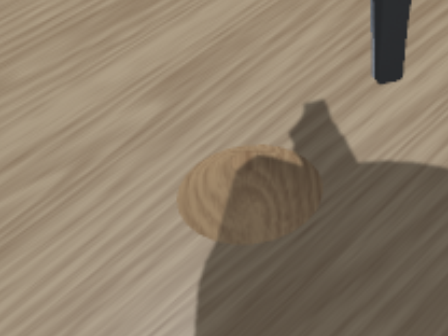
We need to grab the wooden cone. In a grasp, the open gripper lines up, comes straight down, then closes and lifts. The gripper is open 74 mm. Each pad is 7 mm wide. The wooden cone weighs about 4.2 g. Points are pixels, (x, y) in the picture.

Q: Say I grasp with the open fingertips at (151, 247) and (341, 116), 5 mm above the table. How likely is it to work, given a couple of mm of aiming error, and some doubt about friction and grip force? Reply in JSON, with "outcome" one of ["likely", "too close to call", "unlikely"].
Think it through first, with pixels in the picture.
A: Way in: clear.
The fingers overlap it by 7 mm from their tips.
They meet a corner or a slope.
That's too steep for friction to hold.
Answer: {"outcome": "unlikely"}
